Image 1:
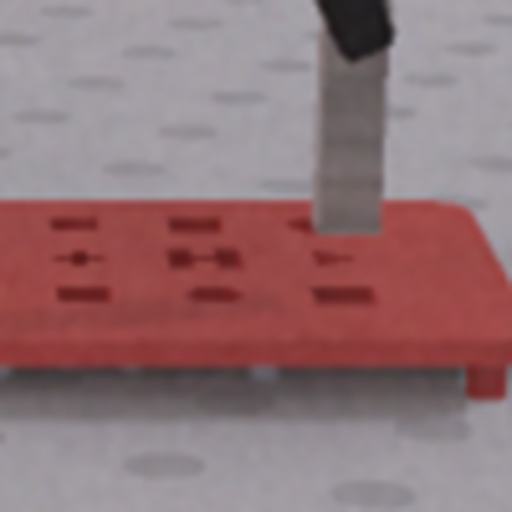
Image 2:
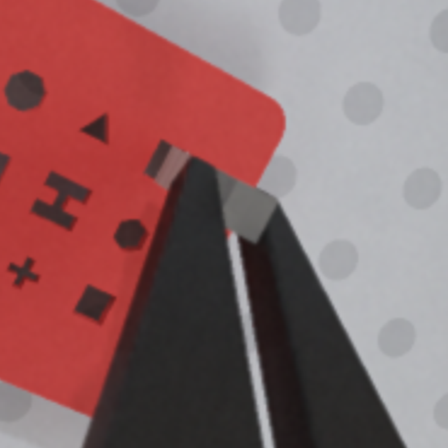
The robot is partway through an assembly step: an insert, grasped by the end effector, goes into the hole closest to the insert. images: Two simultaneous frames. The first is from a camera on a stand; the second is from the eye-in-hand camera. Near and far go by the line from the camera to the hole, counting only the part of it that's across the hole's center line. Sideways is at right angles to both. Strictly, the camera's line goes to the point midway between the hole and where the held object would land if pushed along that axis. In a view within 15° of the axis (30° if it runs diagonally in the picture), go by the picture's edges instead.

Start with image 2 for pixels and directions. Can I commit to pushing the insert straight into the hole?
Yes. It's lined up and straight, so slide it straight in.
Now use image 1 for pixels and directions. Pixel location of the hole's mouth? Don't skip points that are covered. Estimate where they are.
x=344, y=294
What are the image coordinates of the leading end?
x=346, y=227
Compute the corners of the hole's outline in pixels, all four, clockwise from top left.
x=309, y=285, x=372, y=285, x=379, y=303, x=315, y=303
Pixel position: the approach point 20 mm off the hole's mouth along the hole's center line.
x=350, y=134
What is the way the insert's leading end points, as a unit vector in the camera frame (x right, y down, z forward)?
[-0.01, 0.94, 0.33]
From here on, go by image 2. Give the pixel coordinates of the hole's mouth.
x=168, y=164
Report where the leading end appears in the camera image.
x=180, y=172
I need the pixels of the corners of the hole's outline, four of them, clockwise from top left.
x=160, y=138, x=194, y=155, x=175, y=190, x=142, y=173
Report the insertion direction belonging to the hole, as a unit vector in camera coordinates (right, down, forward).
[-0.22, -0.20, 0.96]
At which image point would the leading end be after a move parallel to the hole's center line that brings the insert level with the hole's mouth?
x=168, y=165
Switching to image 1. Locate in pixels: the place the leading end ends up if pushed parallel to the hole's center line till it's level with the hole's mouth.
x=343, y=294
